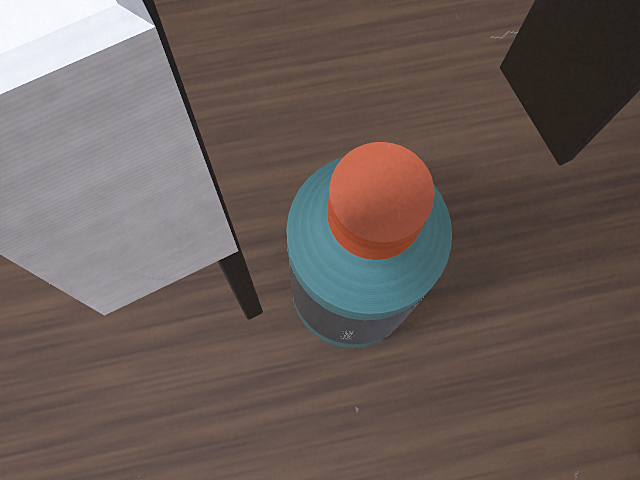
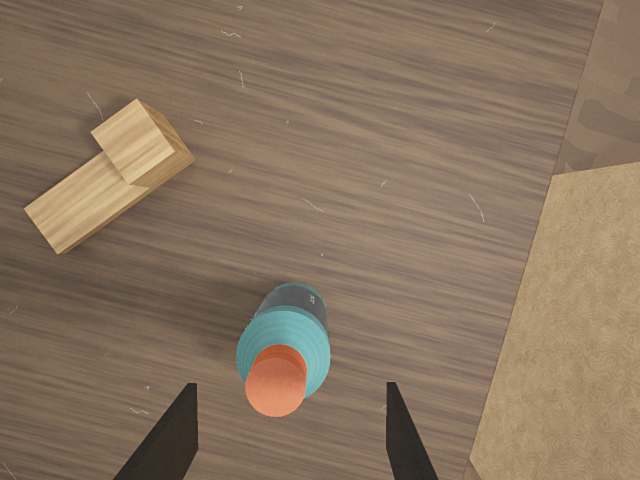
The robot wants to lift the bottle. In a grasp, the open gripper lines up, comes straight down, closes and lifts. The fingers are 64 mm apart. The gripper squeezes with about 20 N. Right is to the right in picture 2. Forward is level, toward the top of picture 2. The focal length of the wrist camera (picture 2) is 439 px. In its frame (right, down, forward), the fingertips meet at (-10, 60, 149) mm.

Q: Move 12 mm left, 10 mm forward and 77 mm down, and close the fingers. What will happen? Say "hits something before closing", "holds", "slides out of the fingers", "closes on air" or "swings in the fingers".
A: slides out of the fingers
